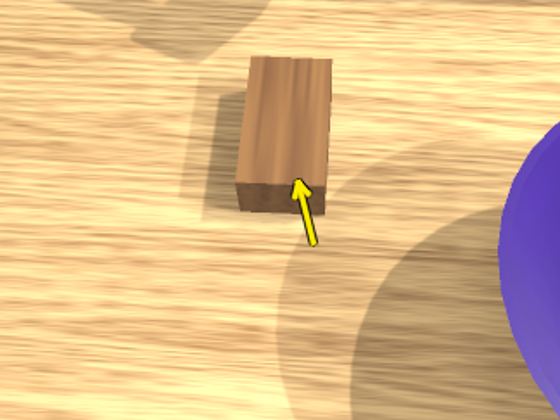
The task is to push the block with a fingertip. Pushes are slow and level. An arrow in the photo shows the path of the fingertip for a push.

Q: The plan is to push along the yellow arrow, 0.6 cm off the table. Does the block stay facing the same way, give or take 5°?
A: Yes.
